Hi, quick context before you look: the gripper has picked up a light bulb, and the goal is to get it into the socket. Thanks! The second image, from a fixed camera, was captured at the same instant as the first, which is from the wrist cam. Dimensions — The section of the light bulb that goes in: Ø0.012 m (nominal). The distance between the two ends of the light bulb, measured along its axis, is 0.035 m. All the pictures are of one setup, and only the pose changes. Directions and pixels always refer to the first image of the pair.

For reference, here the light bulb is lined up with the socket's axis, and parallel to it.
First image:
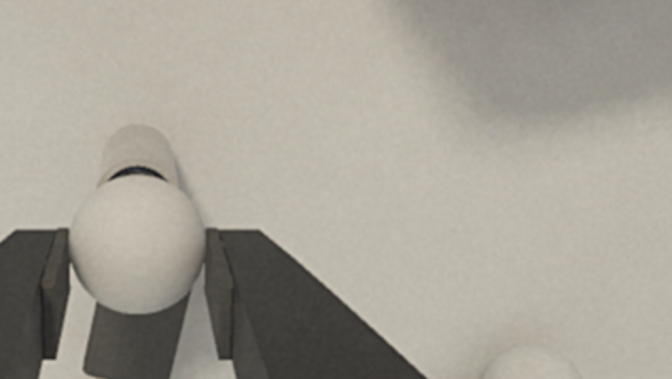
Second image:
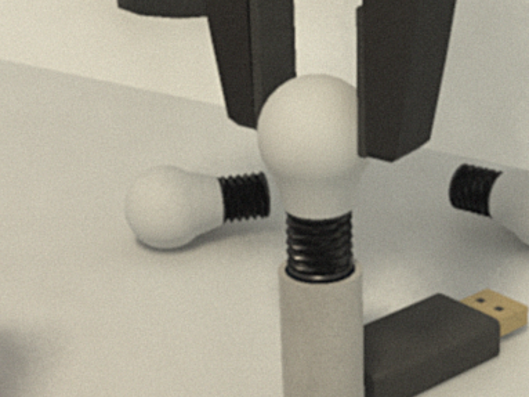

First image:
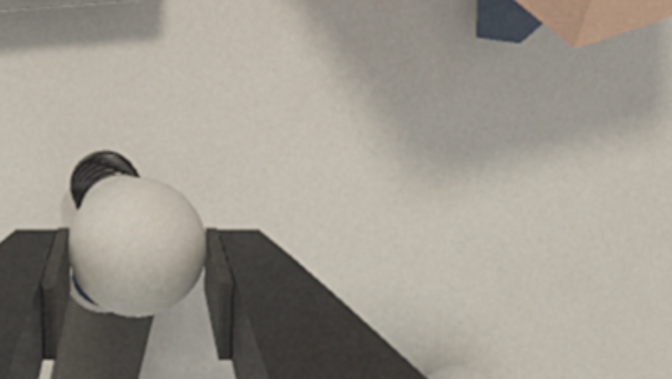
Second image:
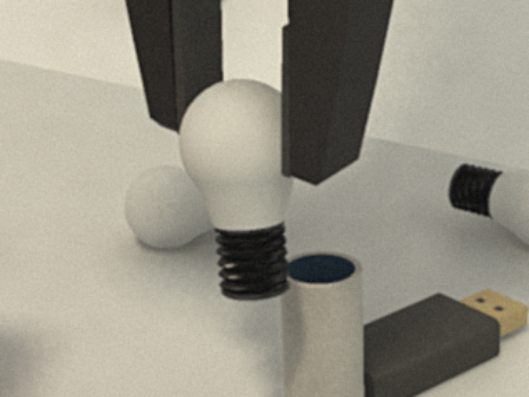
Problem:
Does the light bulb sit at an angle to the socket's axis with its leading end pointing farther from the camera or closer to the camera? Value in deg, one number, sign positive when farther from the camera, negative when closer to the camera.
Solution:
-7

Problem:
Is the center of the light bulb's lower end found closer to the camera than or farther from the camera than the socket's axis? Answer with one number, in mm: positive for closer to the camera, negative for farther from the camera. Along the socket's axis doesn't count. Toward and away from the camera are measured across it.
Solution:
19

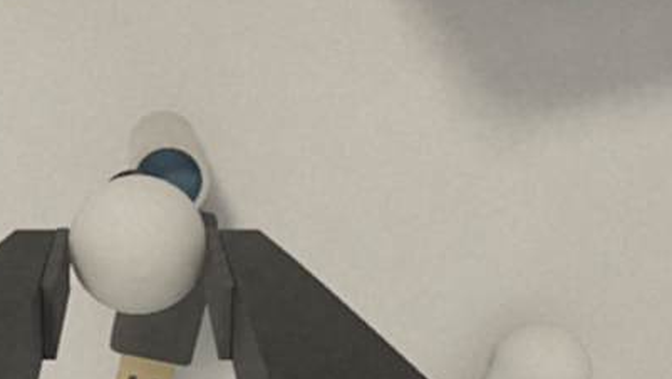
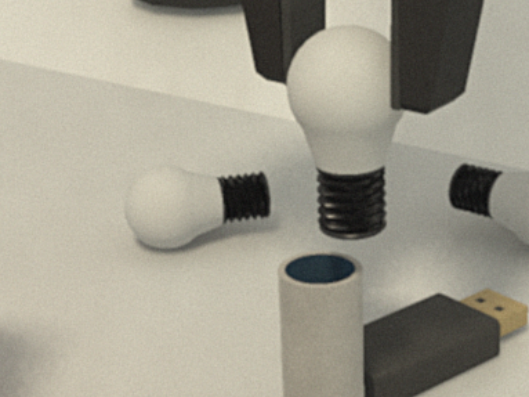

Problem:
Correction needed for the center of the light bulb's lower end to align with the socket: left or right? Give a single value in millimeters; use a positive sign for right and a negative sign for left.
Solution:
6

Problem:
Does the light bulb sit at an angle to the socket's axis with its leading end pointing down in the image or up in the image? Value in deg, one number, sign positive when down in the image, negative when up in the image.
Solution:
0

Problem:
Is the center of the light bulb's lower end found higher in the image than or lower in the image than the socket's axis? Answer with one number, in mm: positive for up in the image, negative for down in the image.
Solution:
-1

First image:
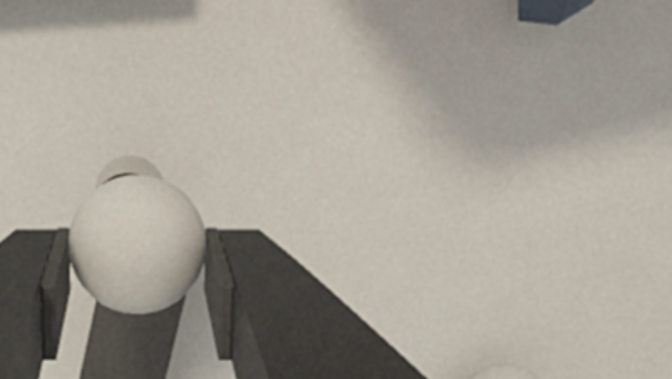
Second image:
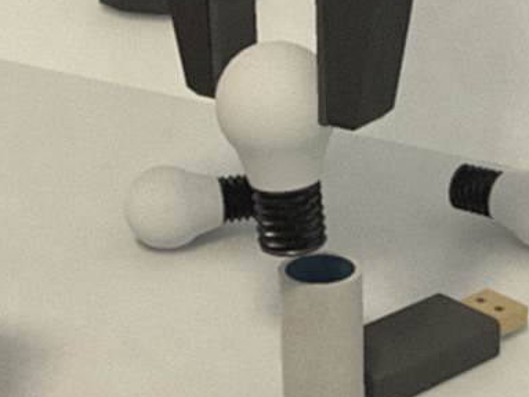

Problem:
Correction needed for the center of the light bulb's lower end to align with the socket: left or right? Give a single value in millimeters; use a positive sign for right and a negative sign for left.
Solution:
0

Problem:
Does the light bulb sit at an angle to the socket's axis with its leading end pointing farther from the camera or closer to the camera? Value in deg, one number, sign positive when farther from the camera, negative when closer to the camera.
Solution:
2

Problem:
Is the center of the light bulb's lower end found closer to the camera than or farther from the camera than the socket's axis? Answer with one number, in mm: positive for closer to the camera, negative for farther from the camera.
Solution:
8

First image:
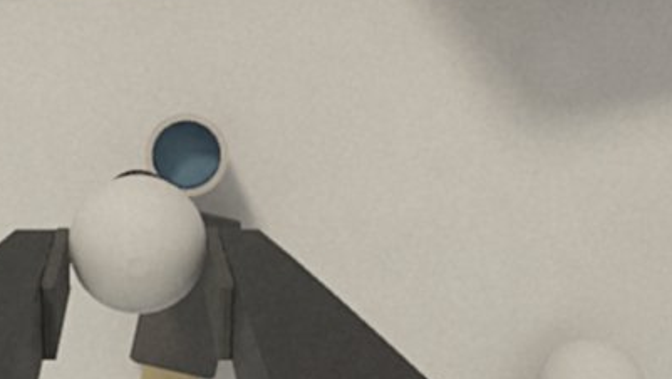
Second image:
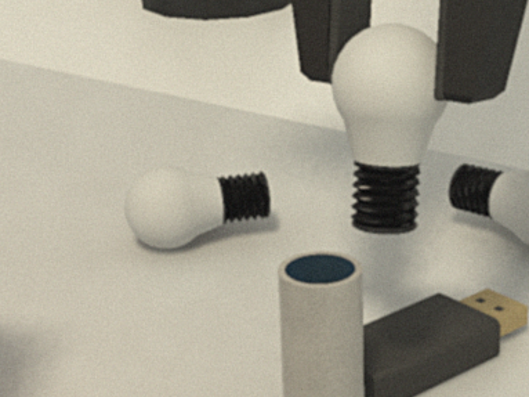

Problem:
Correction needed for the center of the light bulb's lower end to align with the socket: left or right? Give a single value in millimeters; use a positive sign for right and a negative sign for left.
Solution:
8

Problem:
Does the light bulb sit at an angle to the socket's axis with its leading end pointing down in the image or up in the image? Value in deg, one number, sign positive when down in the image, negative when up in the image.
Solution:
-9

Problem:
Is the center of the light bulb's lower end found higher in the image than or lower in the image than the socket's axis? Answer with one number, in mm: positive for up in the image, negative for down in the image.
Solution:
-8
